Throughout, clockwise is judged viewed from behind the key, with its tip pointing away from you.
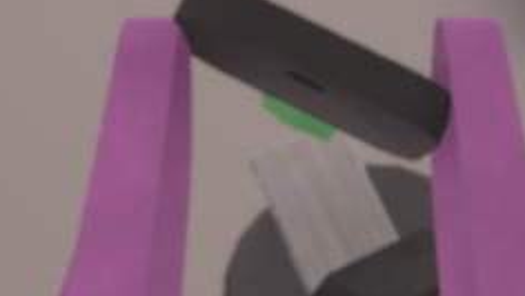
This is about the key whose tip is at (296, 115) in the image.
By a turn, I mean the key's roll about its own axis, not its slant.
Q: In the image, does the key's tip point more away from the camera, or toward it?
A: Away
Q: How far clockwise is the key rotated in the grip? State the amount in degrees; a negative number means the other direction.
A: +26
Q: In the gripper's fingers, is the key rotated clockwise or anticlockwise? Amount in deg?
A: 26 deg clockwise
